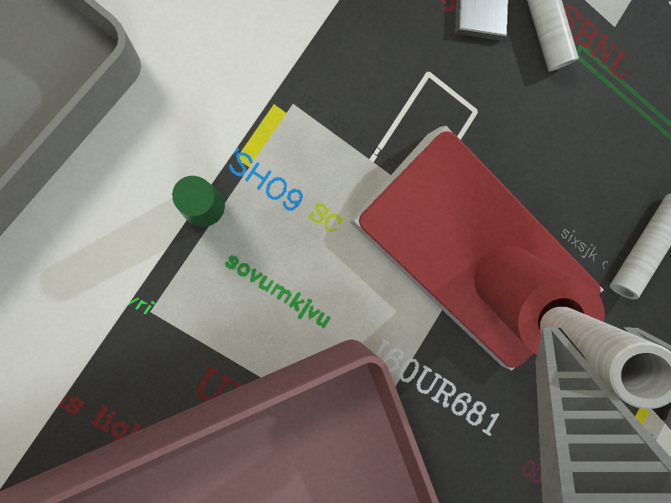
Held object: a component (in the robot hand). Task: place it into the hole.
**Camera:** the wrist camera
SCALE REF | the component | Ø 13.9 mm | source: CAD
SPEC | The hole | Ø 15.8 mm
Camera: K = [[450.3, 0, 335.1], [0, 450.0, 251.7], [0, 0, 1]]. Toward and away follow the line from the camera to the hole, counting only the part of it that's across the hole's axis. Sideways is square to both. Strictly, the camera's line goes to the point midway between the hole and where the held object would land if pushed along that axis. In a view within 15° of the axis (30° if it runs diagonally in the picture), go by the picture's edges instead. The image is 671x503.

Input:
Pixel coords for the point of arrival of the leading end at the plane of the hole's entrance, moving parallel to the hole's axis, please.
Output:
[556, 323]
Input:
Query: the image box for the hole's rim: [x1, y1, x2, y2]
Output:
[538, 298, 584, 341]
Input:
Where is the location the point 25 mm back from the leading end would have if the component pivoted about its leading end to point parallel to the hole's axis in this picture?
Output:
[605, 362]
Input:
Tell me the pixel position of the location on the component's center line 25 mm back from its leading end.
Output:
[589, 342]
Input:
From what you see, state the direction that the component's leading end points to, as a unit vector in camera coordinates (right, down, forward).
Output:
[0.19, -0.01, 0.98]
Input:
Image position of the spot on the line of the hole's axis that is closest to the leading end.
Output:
[566, 324]
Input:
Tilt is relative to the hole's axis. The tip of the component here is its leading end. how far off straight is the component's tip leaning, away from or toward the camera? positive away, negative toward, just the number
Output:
+16°
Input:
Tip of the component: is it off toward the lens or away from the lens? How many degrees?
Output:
Away from the lens, 16°
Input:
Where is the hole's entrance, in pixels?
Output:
[561, 320]
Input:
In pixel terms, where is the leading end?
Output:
[562, 327]
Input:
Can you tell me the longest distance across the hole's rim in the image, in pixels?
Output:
48
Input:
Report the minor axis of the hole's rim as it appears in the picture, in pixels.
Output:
41
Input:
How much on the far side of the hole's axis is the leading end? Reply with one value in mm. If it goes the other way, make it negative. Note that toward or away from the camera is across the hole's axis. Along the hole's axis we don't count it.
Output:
-0.5
